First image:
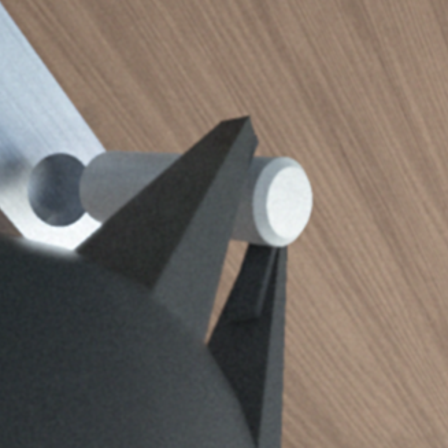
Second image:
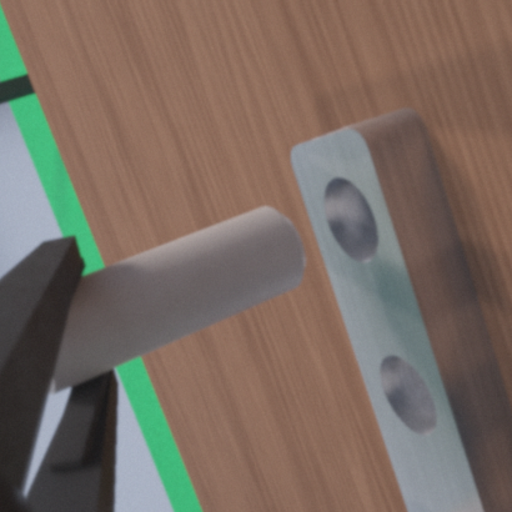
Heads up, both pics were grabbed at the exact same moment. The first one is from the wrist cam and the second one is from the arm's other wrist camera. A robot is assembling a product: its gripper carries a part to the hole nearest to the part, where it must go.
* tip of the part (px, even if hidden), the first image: (106, 187)
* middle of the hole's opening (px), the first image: (61, 190)
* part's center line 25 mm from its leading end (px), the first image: (175, 192)
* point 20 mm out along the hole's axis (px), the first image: (113, 189)
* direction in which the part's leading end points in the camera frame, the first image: [-0.85, -0.04, 0.53]
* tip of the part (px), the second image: (284, 245)
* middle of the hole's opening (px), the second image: (350, 220)
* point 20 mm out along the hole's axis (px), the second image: (272, 252)
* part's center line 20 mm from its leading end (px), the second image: (205, 277)
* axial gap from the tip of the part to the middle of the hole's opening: 16.1 mm
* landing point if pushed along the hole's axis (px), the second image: (346, 219)
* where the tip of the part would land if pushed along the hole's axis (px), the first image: (65, 187)
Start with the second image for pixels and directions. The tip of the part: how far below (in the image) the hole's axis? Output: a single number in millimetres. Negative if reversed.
-0.5
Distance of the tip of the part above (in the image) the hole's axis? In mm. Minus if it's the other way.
0.5
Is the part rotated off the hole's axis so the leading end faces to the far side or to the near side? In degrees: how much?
far side, 4°
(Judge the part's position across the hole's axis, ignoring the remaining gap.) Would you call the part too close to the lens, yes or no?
No
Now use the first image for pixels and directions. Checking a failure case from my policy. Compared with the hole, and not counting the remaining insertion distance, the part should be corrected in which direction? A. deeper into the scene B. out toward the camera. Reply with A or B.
B
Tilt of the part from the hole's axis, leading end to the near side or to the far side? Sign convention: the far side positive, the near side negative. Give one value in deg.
2
